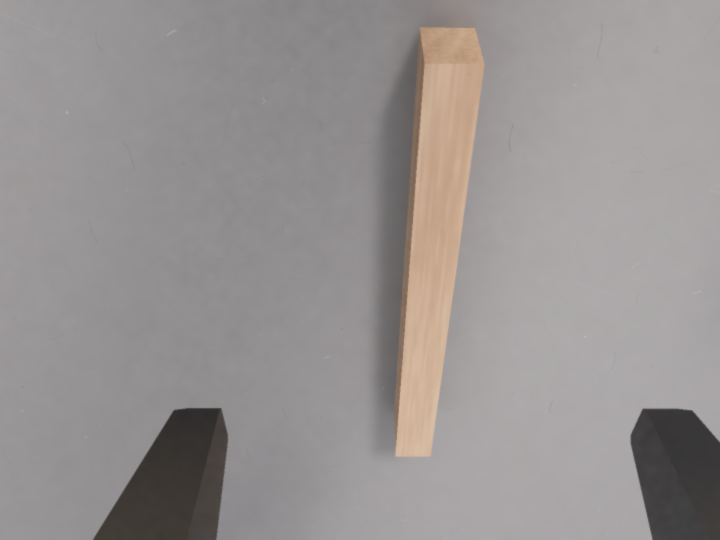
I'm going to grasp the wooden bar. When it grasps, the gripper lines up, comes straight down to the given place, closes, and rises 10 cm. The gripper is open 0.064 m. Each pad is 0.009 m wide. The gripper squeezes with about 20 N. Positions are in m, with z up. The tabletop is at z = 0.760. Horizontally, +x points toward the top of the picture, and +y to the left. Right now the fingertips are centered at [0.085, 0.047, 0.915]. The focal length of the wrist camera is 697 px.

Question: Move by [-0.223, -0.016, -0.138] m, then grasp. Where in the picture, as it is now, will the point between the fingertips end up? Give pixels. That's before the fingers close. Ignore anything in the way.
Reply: [413, 445]

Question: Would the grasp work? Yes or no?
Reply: Yes

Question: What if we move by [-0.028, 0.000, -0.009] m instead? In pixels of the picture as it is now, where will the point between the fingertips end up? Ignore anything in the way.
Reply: [416, 468]

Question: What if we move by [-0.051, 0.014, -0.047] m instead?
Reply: [347, 381]
